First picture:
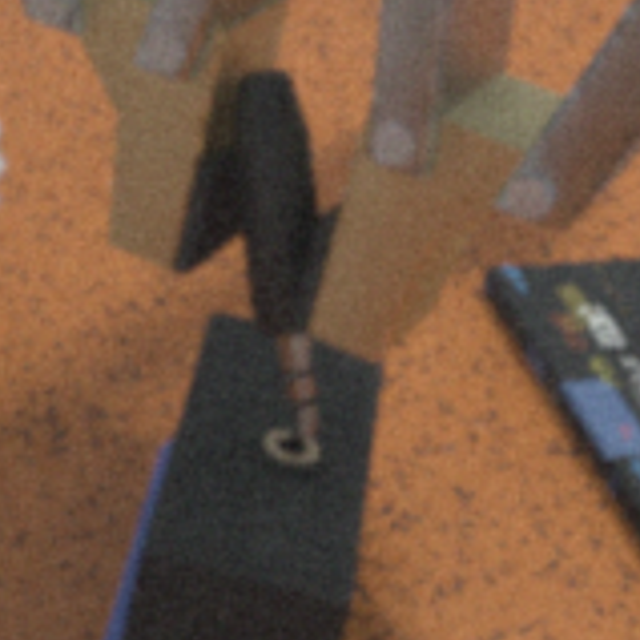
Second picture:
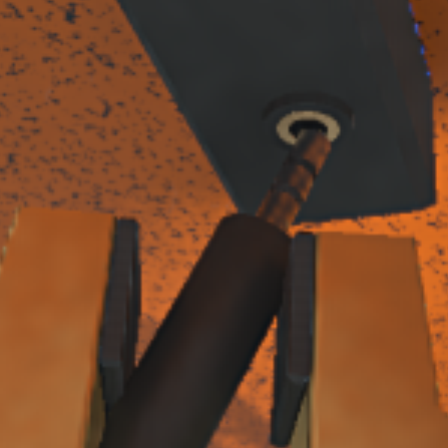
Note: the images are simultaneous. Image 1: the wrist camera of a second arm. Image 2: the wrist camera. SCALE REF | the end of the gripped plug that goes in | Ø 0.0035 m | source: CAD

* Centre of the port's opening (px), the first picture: x=291, y=446
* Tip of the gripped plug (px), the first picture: x=304, y=435
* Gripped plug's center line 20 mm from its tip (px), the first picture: x=286, y=273
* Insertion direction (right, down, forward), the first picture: [-0.18, 0.83, 0.52]
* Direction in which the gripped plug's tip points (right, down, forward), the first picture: [0.13, 0.93, 0.34]
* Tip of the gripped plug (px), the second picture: x=317, y=136
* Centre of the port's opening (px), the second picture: x=308, y=129
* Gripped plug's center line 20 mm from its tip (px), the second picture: x=233, y=293
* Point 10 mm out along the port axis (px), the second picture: x=305, y=213
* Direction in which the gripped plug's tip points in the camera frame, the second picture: [0.45, -0.66, 0.60]
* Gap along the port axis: 1.5 mm
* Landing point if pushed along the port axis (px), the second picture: x=317, y=124
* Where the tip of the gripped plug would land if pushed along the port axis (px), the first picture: x=301, y=446
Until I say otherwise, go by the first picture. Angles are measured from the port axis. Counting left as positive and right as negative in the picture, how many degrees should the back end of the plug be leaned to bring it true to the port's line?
-20.0°
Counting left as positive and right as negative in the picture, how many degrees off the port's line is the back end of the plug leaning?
20.0°
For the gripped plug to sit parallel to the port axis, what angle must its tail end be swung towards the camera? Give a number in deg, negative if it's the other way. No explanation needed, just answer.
8.3
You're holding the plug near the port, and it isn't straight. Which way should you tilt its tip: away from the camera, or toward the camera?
away
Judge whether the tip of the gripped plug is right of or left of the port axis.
Right
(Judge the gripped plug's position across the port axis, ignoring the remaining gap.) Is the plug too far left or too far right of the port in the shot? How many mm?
Right, 1.1 mm
